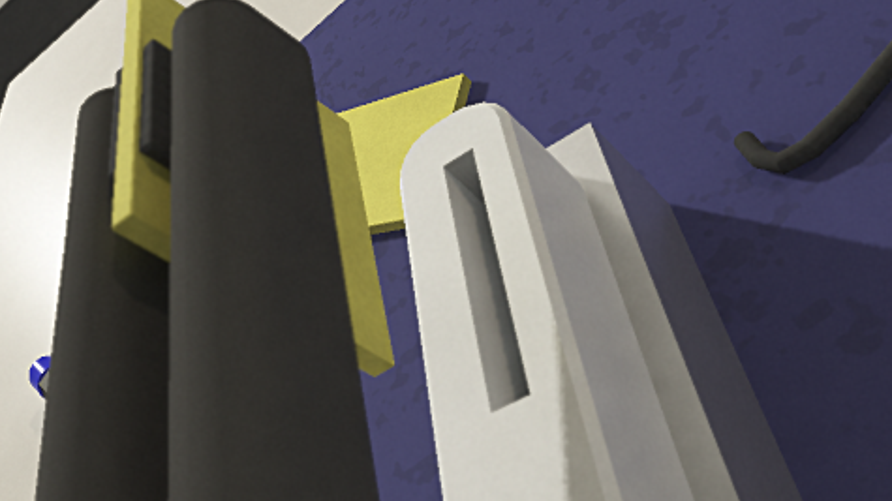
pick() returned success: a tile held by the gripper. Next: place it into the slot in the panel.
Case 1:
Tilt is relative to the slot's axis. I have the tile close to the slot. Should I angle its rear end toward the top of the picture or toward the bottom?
Top
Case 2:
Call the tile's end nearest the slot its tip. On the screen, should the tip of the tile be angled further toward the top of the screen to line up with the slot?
No
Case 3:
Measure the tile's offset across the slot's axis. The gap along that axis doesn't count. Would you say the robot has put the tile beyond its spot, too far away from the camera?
Yes
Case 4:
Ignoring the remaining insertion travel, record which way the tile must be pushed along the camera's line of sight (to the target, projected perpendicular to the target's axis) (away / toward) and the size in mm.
Toward, 5.6 mm
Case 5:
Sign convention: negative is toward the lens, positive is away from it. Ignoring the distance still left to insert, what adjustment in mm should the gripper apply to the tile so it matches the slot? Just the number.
-5.6
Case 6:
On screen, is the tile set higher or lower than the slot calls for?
lower
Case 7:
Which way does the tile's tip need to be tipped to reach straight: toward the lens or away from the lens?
Toward the lens, by 4°.
